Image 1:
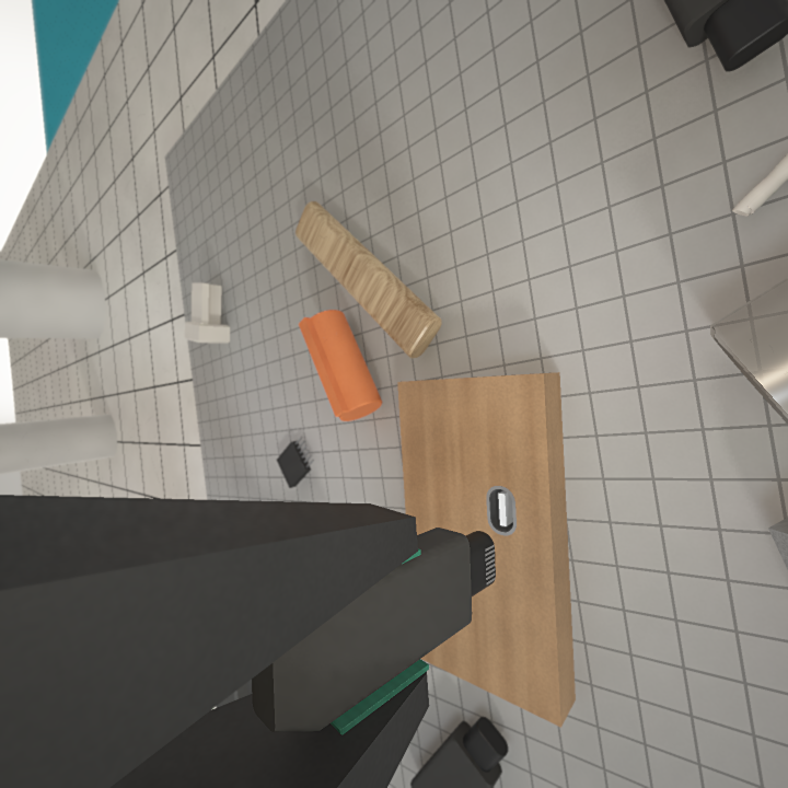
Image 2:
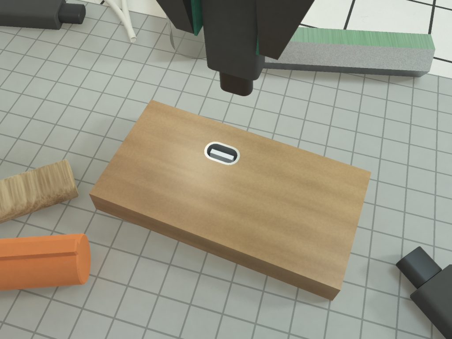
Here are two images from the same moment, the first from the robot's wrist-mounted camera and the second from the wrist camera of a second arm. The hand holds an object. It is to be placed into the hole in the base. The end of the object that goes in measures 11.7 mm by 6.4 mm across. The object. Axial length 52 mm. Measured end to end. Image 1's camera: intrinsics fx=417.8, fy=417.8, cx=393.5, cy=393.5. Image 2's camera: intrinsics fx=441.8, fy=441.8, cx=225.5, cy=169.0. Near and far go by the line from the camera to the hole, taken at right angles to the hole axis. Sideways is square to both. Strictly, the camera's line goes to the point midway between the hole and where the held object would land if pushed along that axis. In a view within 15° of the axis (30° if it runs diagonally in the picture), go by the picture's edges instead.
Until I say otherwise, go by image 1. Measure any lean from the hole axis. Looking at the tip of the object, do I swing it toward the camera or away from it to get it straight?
Away

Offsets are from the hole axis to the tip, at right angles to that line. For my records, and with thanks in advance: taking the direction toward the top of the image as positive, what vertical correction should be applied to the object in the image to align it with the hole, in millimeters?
+7 mm

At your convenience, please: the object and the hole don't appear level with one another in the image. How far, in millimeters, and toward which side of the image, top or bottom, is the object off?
Toward the bottom, 7 mm

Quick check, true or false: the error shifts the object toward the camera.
True

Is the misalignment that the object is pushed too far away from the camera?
No

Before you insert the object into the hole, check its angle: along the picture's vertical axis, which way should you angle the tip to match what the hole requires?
Up
